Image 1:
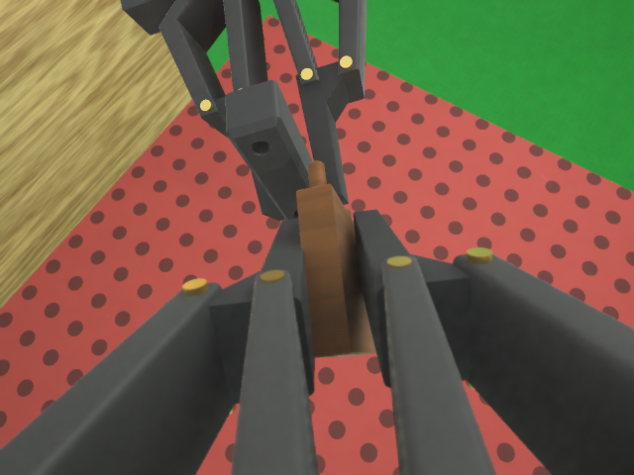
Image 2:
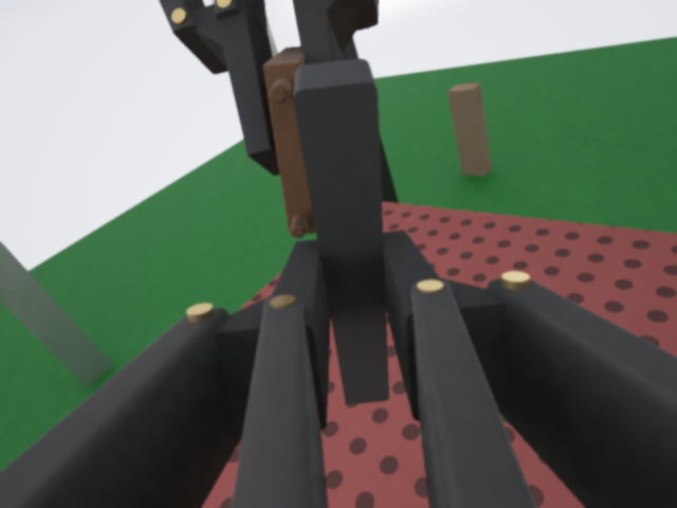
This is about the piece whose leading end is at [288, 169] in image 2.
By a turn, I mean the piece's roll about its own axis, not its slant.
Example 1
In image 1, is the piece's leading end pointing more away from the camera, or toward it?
away
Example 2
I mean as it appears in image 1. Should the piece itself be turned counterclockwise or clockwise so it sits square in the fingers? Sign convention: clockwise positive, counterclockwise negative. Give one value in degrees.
11
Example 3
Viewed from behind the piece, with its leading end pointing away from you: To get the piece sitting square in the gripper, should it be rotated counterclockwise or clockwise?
clockwise
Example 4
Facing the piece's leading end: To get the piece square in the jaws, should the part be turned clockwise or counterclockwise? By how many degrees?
counterclockwise, 11 deg
